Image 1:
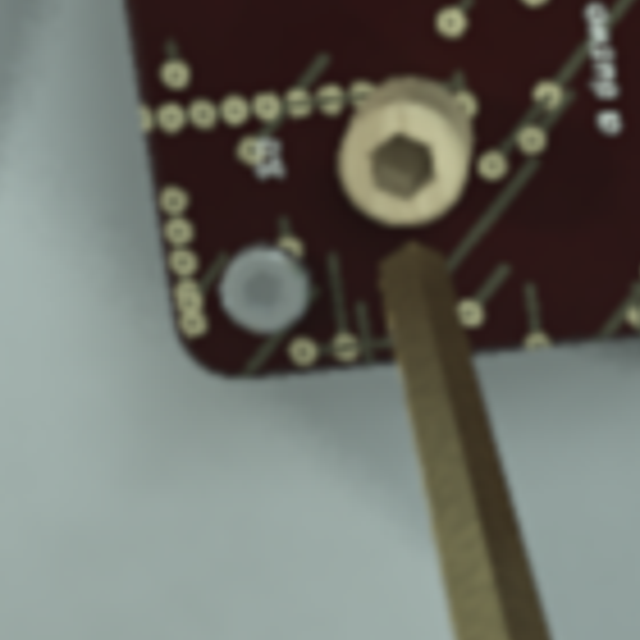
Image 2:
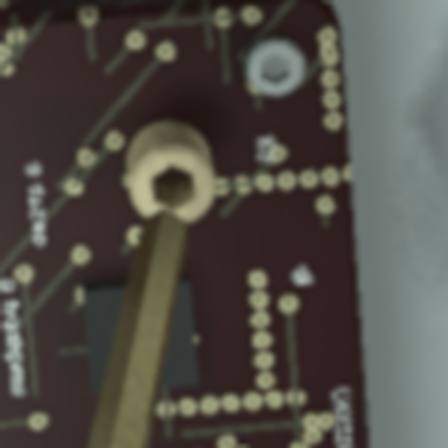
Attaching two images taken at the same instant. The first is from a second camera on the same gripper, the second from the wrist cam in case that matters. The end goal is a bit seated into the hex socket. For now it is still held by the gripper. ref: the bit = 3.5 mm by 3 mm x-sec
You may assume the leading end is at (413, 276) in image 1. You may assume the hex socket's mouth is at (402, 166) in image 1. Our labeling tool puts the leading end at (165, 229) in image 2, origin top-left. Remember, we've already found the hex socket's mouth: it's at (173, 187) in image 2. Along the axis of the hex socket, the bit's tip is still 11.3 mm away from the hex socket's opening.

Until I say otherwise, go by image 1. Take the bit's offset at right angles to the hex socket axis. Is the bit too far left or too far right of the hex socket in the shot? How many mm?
Right, 2.0 mm
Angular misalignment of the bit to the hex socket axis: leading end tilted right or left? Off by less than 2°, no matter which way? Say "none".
Left
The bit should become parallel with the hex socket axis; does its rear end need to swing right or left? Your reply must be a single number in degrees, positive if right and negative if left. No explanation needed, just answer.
-9
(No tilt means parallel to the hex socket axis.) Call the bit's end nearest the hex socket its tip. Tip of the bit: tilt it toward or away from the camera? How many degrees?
Toward, 3°
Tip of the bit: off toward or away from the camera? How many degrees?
Away, 3°
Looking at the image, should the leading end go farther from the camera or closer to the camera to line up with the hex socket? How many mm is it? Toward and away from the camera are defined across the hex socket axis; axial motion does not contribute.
1.3 mm closer
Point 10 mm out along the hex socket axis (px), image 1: (382, 230)
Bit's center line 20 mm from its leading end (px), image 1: (453, 439)
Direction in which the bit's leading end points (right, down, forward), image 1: [-0.14, -0.16, 0.98]
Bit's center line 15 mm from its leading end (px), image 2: (143, 331)
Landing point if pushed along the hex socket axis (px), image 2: (153, 165)
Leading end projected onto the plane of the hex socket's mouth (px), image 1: (433, 200)
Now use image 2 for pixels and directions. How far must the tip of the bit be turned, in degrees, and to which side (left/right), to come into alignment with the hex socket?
10 degrees, left
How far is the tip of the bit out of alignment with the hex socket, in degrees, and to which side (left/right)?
10 degrees, right
